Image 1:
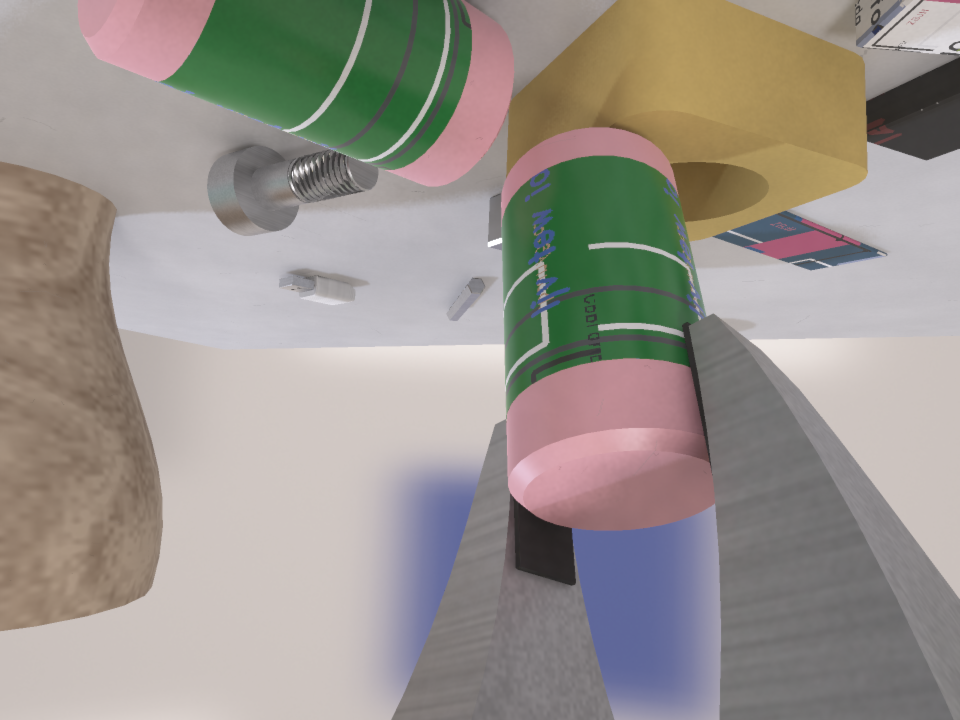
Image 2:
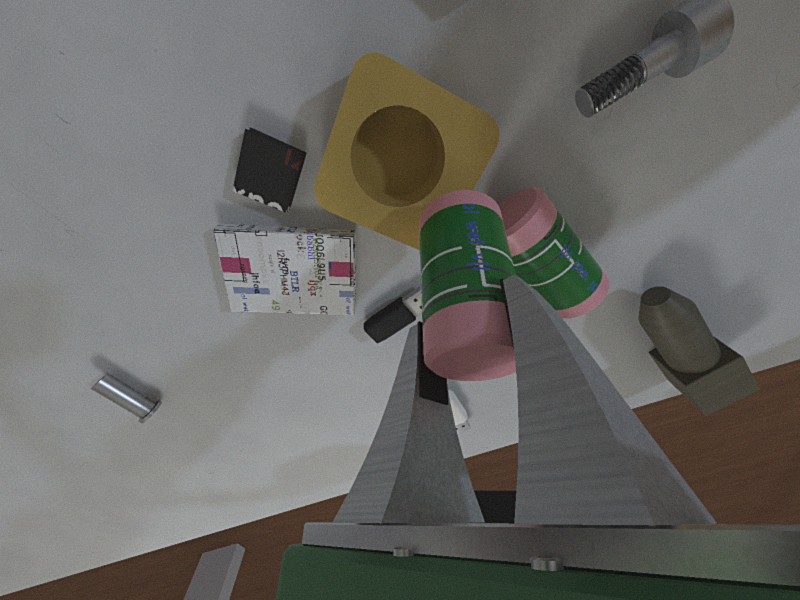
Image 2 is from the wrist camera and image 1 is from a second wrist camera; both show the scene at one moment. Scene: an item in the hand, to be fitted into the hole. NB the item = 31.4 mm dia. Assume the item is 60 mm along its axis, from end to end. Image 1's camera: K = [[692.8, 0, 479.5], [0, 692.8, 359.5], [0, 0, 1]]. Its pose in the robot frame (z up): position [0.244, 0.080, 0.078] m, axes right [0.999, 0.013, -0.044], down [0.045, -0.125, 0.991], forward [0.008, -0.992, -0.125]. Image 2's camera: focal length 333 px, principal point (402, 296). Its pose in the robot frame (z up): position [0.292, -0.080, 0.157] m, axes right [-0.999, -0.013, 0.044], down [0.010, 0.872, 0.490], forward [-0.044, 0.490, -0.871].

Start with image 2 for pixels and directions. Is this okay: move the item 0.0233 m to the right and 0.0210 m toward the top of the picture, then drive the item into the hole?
Not yet. That move goes the wrong way. Tilt the item's tail end 2 degrees to the right and 27 degrees toward the top of the picture, pivoting on its leading end. Move the item 0.0233 m to the left and 0.0210 m toward the top of the picture. Then push it straight in.
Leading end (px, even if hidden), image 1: (585, 191)
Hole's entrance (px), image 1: (679, 195)
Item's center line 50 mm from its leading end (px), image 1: (615, 431)
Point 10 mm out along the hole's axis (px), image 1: (679, 240)
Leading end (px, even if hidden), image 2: (458, 219)
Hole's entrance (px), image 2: (398, 159)
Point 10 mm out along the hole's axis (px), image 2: (398, 163)
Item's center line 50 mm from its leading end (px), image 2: (474, 334)
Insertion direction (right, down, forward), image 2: [-0.04, -0.49, 0.87]
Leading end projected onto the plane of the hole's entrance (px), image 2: (455, 214)
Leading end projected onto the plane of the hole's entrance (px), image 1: (586, 149)
